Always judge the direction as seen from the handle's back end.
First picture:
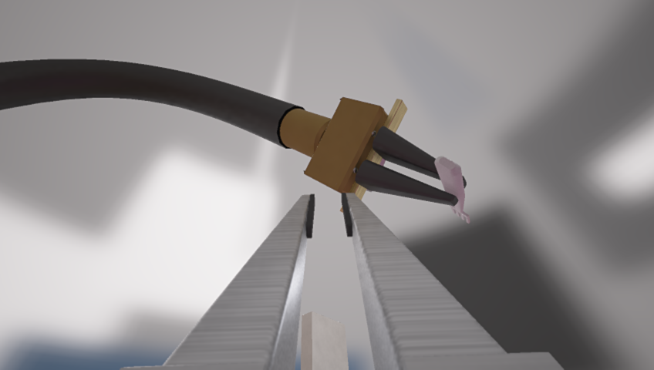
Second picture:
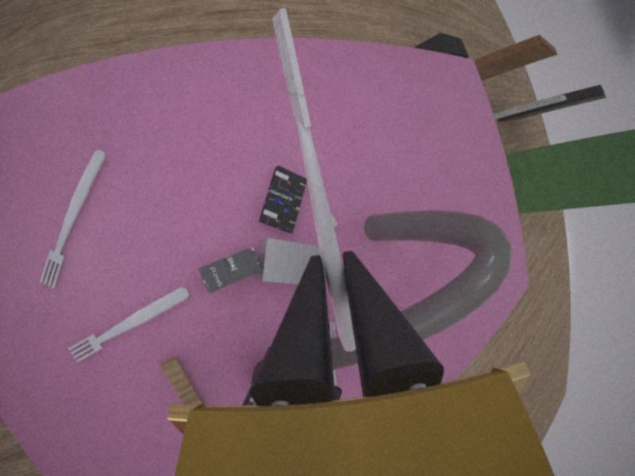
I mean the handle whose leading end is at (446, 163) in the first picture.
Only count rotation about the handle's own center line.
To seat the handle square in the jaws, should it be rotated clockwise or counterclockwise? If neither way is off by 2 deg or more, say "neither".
clockwise
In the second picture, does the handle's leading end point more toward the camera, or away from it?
away
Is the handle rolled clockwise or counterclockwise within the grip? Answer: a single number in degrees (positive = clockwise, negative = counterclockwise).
-12
